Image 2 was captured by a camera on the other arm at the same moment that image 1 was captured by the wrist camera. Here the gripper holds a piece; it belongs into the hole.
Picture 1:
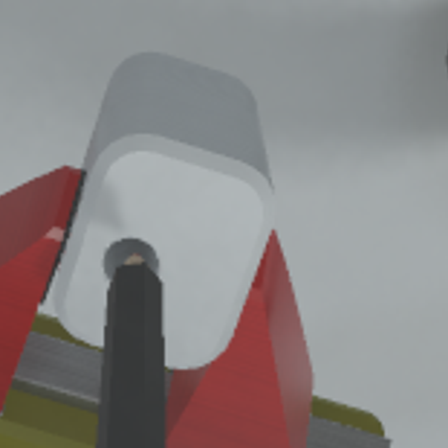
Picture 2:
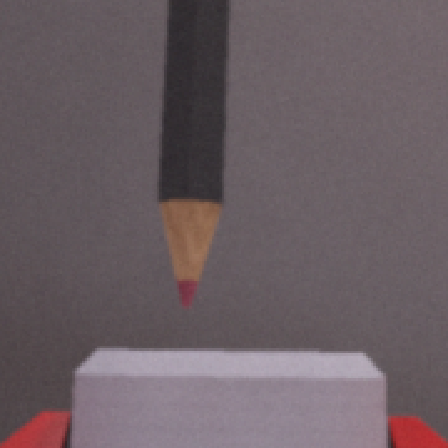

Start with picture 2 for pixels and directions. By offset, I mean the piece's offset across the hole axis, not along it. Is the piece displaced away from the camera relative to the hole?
Yes
